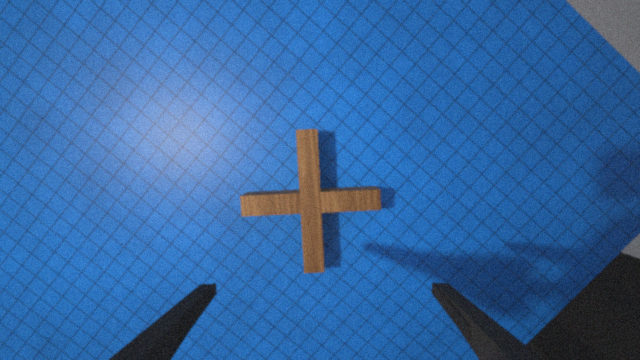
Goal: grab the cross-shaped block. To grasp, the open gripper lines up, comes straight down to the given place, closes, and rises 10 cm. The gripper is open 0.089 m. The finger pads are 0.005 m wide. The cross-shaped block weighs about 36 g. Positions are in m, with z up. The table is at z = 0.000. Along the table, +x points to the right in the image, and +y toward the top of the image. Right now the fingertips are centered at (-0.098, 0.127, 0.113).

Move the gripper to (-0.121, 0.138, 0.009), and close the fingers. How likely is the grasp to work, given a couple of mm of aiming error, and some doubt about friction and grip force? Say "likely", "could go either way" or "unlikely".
could go either way

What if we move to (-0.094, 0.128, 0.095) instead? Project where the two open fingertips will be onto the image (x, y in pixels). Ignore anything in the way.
(239, 268) and (427, 267)

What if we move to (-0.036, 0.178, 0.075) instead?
(358, 161) and (529, 159)
